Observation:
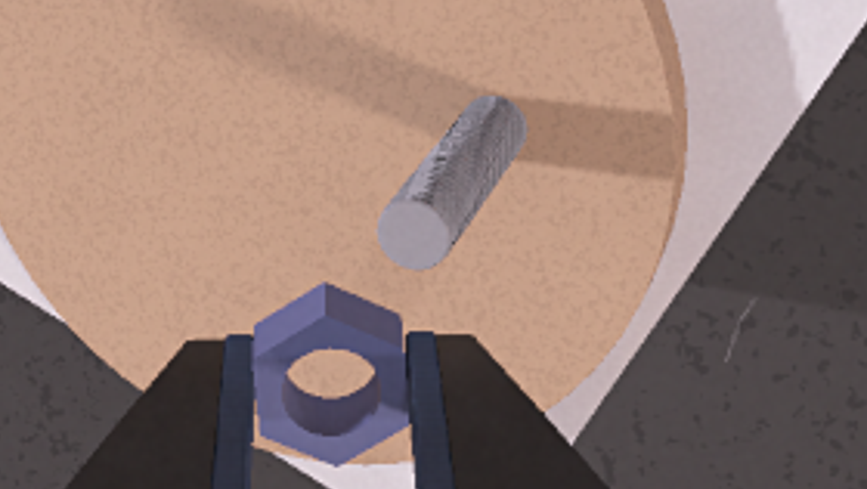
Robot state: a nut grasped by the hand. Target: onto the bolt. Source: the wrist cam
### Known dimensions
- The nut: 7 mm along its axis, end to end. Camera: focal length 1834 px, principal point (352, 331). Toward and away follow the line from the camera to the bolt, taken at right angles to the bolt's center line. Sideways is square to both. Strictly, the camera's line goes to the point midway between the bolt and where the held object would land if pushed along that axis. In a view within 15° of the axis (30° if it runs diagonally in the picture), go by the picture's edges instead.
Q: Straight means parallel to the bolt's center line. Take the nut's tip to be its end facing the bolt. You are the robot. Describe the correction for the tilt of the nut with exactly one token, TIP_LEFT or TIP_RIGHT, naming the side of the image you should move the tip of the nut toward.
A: TIP_RIGHT
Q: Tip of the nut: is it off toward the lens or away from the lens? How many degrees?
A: Away from the lens, 12°
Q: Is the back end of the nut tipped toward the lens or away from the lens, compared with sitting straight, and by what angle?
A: Toward the lens, 12°
